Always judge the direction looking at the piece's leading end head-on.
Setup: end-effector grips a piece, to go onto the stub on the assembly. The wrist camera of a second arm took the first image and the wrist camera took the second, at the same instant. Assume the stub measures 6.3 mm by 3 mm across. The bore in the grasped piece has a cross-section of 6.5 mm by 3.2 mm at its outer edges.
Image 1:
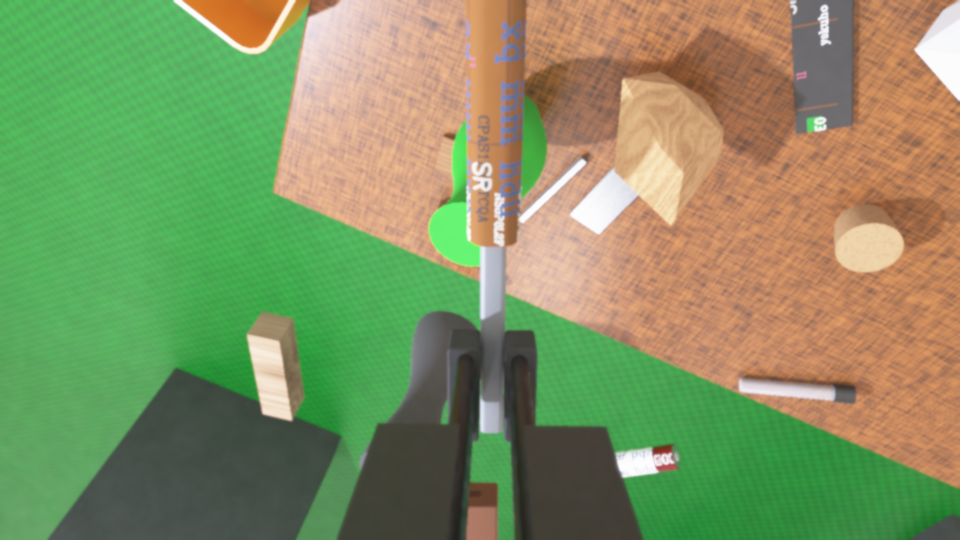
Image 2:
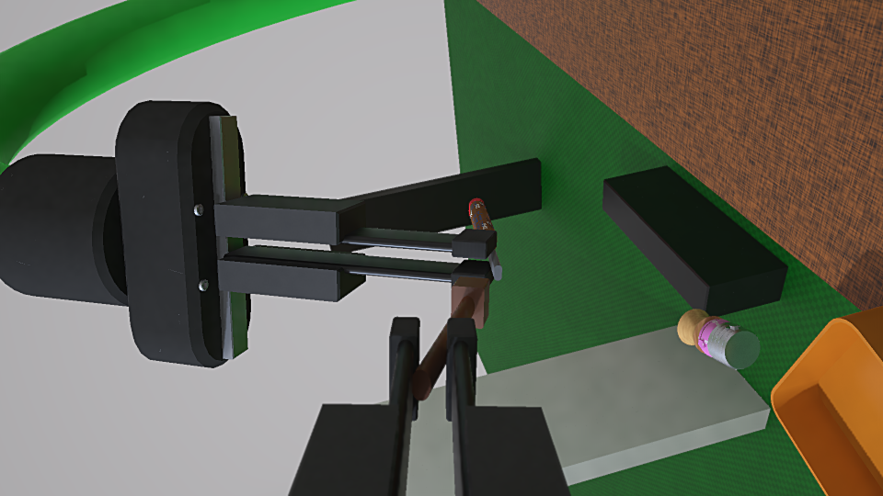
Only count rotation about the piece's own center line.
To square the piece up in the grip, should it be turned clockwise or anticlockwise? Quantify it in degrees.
0°

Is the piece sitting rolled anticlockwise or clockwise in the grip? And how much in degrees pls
0°
